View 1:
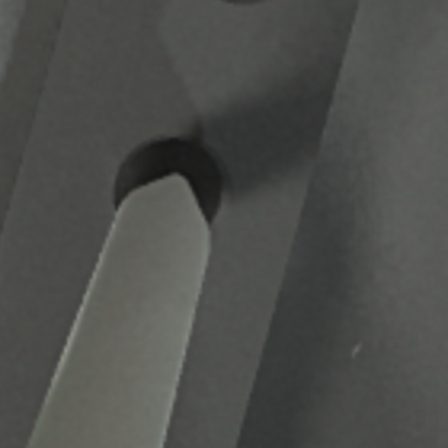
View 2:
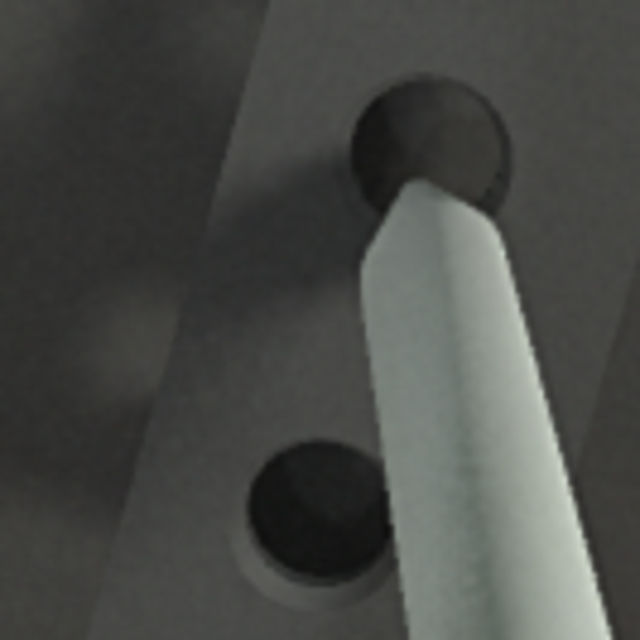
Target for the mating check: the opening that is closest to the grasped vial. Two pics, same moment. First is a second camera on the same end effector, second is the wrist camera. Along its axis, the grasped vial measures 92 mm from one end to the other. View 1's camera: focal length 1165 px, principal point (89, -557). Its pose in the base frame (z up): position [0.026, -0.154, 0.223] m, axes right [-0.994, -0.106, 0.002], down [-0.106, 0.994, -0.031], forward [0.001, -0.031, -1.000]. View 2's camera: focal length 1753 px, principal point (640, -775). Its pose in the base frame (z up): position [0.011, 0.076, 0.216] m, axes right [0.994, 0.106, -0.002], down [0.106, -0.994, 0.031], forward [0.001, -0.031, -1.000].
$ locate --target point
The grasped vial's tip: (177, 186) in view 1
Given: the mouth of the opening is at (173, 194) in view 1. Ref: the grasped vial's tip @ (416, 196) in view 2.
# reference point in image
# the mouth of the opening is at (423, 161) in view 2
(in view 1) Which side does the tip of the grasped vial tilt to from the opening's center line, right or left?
Right

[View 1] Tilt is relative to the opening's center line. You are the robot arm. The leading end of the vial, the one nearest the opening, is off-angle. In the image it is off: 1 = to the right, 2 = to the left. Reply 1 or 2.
1

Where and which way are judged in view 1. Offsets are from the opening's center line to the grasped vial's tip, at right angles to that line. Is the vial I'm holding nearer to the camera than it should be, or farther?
It's nearer than it should be.

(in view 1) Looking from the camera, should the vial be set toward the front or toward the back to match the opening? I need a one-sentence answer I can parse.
It should be set toward the back.

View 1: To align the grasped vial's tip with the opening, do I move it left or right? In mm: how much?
Left, 0.8 mm

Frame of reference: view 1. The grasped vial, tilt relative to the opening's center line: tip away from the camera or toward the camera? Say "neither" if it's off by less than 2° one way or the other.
Away

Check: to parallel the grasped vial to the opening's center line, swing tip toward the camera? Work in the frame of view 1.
Yes

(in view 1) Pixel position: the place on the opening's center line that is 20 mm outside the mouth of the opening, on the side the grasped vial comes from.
(183, 276)

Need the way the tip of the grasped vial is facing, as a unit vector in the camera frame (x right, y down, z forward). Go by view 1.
[0.25, 0.06, 0.97]

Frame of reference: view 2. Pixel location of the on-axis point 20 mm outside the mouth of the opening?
(397, 275)

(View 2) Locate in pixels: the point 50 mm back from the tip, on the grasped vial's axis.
(491, 555)

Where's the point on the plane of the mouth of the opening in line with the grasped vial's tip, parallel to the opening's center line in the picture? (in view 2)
(419, 185)

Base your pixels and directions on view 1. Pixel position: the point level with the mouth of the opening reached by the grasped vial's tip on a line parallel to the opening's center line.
(176, 178)

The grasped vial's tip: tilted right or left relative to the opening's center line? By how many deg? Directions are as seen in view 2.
Left, 14°

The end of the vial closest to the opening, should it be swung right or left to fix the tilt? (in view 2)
It should be swung right.
